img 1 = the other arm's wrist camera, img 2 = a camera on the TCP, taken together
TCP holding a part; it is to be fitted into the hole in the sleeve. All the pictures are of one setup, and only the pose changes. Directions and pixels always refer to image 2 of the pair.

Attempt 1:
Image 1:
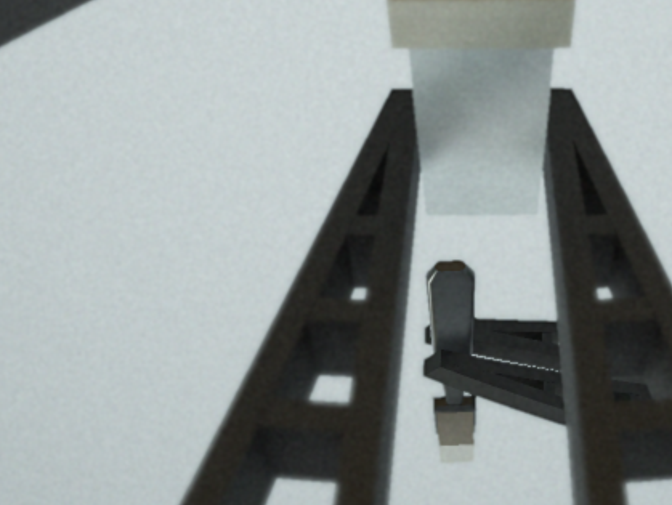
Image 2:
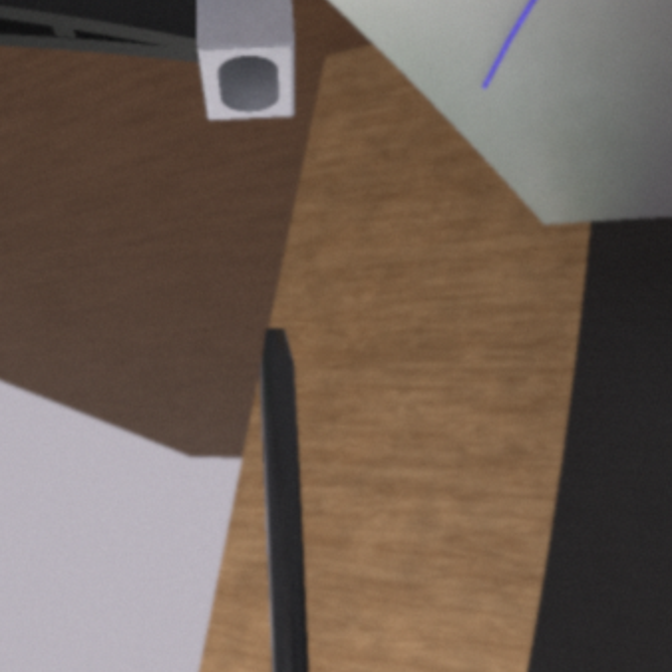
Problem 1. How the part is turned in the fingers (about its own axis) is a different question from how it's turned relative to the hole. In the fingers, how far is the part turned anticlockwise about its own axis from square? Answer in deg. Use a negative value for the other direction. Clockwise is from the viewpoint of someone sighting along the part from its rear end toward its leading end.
-3
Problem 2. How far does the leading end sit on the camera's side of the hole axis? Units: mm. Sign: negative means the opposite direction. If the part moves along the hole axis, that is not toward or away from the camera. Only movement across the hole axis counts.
-5.3
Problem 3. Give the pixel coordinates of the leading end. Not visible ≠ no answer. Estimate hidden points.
(274, 335)

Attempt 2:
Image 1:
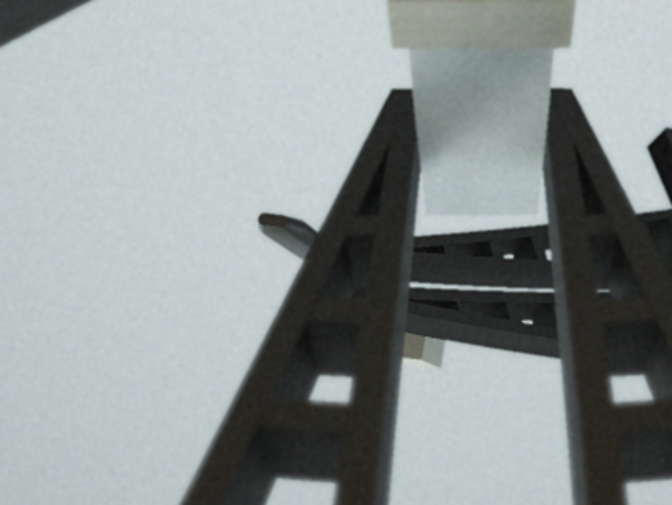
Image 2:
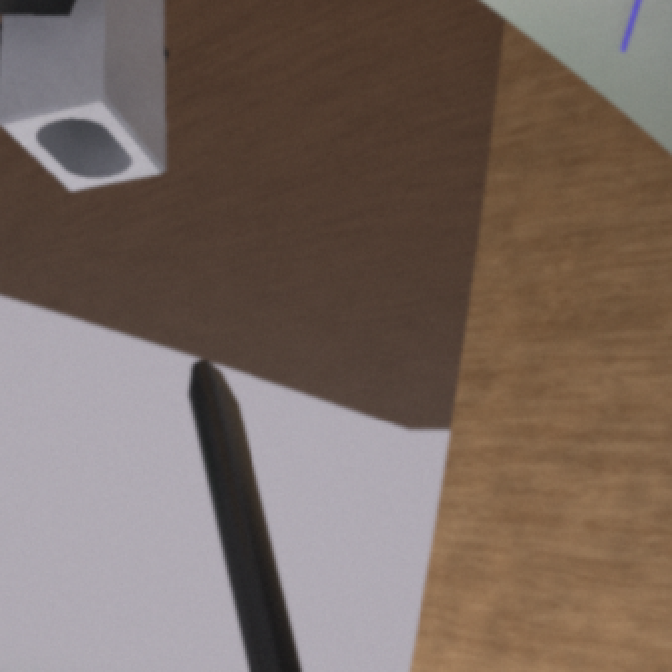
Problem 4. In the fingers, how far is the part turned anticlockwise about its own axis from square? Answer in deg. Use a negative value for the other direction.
23
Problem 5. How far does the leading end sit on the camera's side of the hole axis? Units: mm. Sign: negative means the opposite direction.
-30.3
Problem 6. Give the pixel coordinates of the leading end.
(206, 369)
